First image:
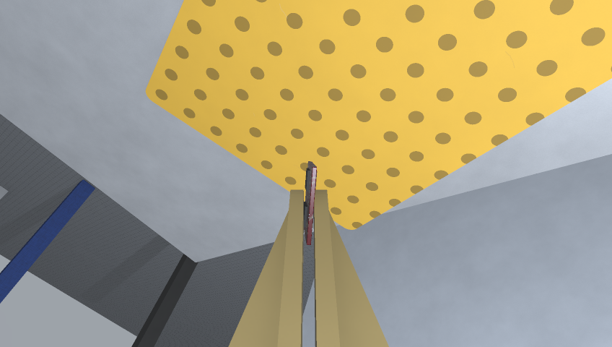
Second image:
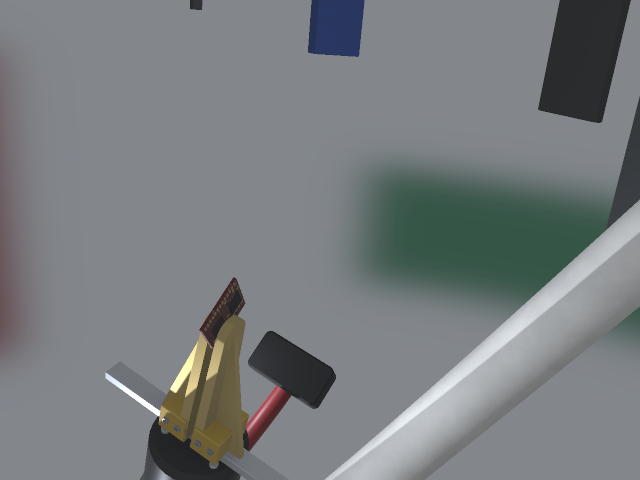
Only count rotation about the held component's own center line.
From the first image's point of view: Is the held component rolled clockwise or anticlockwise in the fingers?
clockwise
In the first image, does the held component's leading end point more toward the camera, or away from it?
away
